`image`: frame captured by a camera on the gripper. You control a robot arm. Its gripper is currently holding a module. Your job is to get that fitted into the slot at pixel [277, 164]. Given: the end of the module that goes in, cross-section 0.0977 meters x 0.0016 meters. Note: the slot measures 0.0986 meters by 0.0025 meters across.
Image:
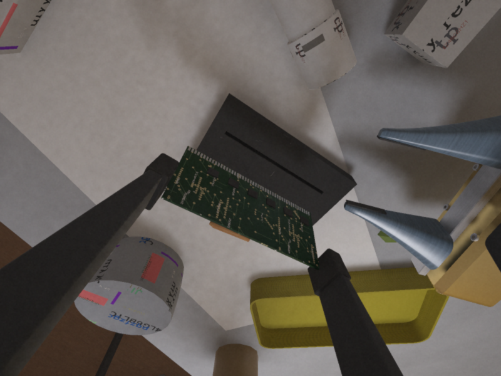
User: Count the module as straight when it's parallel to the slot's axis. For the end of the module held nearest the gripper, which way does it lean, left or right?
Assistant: left
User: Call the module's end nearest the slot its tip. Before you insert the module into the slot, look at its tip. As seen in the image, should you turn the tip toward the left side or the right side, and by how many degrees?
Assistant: The left side, 3 degrees
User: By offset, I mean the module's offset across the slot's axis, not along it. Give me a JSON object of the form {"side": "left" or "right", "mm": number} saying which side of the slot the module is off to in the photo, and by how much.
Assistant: {"side": "left", "mm": 17.6}
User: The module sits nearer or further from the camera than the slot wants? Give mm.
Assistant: Nearer, 7.9 mm.
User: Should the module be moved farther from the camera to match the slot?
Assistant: Yes
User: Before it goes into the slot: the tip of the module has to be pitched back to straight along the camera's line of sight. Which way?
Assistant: Away from the lens
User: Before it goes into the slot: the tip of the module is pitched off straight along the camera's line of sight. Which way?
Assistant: Toward the lens
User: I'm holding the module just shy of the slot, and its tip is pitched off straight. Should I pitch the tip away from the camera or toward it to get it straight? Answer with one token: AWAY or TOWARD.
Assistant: AWAY
